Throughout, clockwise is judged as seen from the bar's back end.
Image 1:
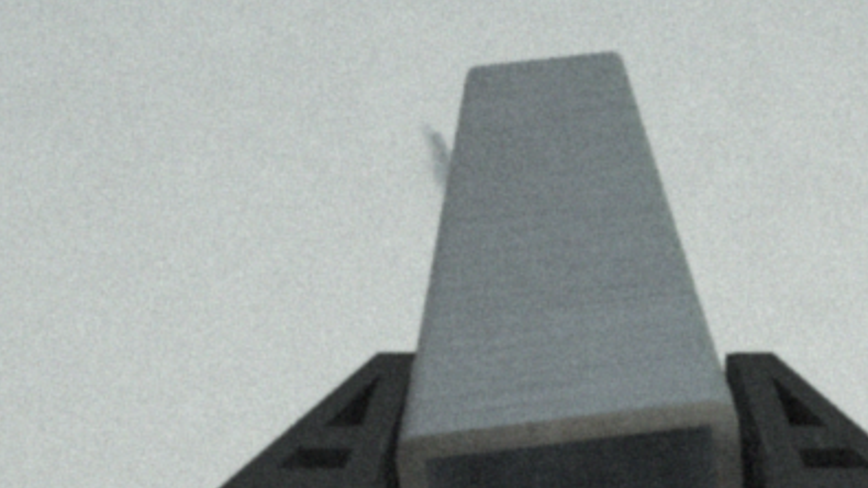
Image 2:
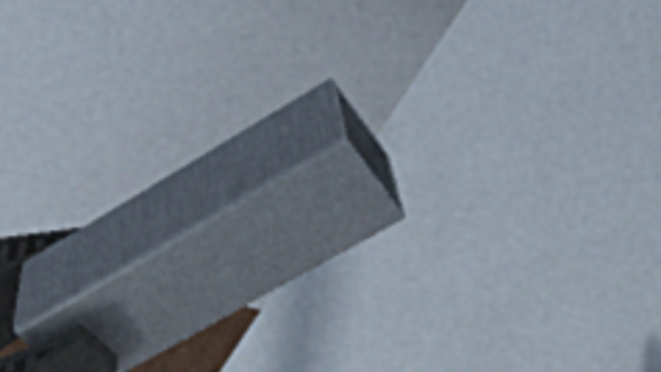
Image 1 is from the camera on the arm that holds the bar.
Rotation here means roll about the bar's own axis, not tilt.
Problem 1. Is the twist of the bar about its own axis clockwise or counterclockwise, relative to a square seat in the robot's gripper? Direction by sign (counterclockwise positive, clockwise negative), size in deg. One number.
6
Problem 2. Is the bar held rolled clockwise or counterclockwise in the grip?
counterclockwise
